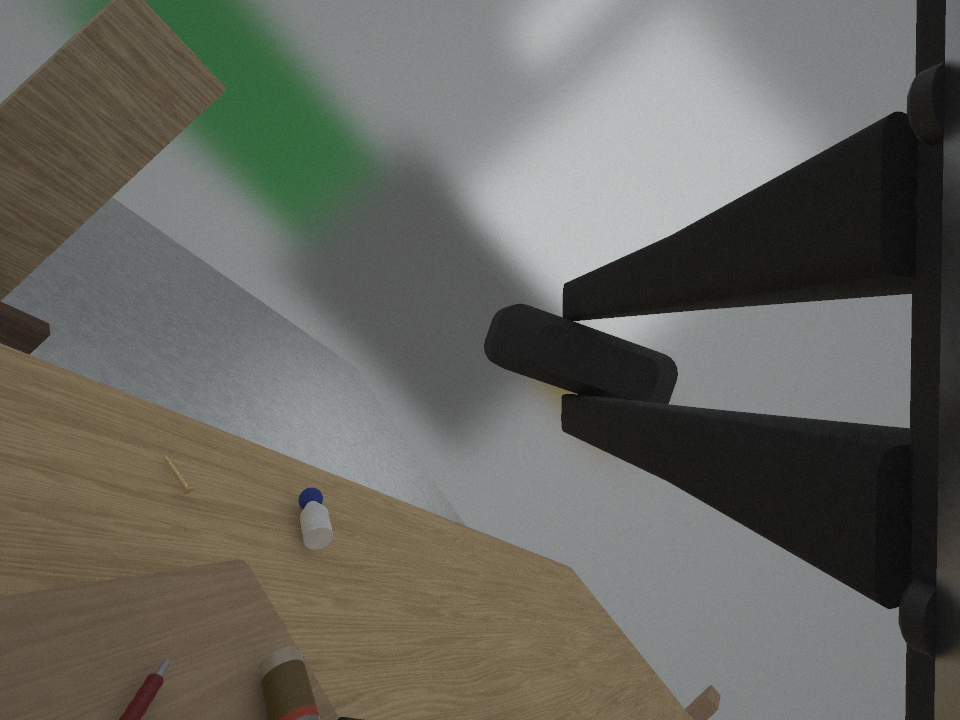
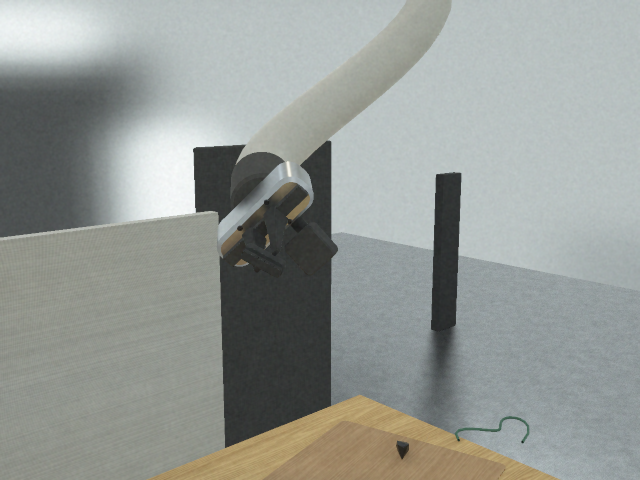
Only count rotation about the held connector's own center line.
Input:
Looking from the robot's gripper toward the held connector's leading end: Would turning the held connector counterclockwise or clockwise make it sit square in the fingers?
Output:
Counterclockwise
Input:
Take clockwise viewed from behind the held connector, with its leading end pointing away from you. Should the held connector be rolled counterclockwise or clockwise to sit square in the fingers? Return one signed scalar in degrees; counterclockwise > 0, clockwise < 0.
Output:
18
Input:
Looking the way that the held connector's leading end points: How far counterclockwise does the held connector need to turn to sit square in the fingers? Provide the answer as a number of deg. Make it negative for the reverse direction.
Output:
18
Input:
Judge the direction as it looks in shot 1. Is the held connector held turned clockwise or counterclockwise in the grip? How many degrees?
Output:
18° clockwise
